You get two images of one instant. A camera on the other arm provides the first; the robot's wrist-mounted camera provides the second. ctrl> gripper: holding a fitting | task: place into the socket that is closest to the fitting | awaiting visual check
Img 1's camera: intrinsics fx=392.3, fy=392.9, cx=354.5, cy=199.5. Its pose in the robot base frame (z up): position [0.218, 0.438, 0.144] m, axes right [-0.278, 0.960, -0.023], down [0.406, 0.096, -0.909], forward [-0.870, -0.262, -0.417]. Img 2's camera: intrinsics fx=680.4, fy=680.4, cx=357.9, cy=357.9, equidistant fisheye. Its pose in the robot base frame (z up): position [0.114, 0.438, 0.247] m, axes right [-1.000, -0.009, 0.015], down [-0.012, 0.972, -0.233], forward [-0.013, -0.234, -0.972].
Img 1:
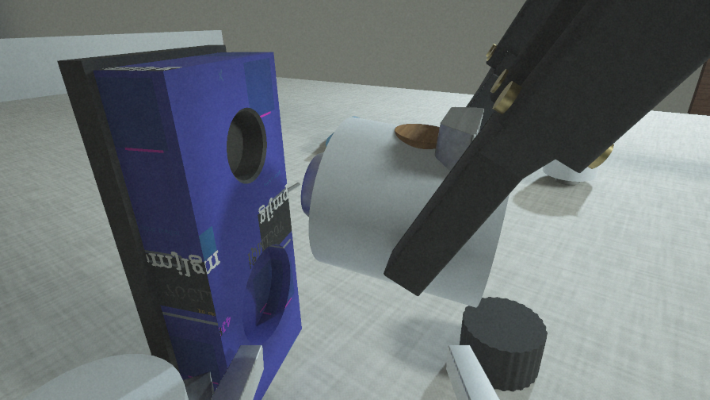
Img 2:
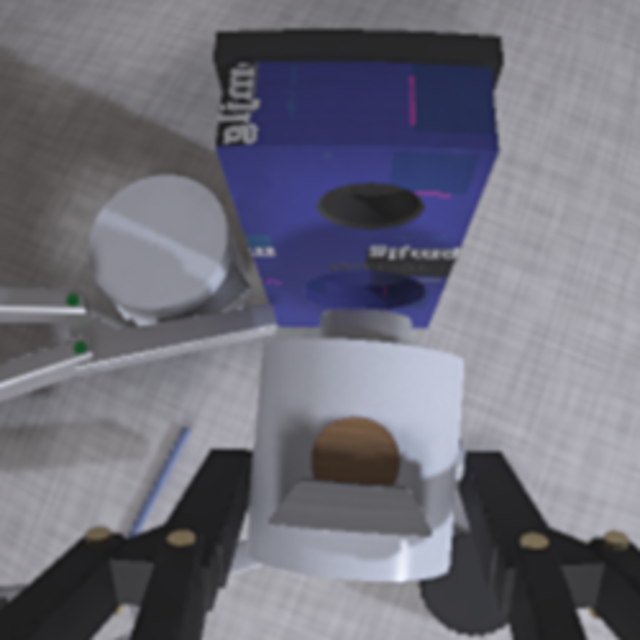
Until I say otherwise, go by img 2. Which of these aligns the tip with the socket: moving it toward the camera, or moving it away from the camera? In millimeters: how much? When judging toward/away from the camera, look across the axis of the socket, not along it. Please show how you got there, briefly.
Img 2: tip at (366, 317), socket at (370, 207)
Img 1: tip at (315, 184), socket at (248, 146)
Let g be the gap along the axis, d the offset away from img 2's camera, and s the offset to the right in img 2
s ≈ -0.9 mm
In img 2 it looks 25.2 mm out along the axis: 0.9 g + 0.44 d = 25.2
In img 1 it looks 10.7 mm across the axis (down is positive): 0.94 d - 0.34 s = 10.7
Solving: g = 22.6 mm, d = 11.1 mm
Answer: toward, 11.1 mm
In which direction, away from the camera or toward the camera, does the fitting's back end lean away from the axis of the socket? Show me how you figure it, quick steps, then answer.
If it were straight, the fitting would be seen about 73° from end-on
It's seen about 79° from end-on
Its back end leans 79 - 73 = 6° away from the camera, so its tip points toward the camera
Answer: away
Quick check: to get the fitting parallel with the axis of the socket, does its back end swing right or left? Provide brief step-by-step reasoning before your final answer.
Tip at (366, 317)
50 mm back along its center line: (348, 535)
If it were straight, that would be at (364, 538)
The difference has a component of 16.0 px left
At about 4.51 px/mm, that's 16.0 / 4.51 = 3.5 mm
Its back end leans asin(3.5 / 50) = 4° that way, so its tip points right
Answer: right
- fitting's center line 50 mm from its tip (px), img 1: (474, 222)
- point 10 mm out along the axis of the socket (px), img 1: (276, 148)
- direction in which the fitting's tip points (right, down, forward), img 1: [-0.94, -0.22, 0.27]
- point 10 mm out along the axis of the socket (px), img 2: (370, 248)
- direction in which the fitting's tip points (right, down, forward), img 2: [0.08, -0.99, 0.12]
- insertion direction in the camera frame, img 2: [0.01, -0.97, 0.23]
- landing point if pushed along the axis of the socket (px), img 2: (366, 227)
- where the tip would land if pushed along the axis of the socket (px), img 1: (252, 178)
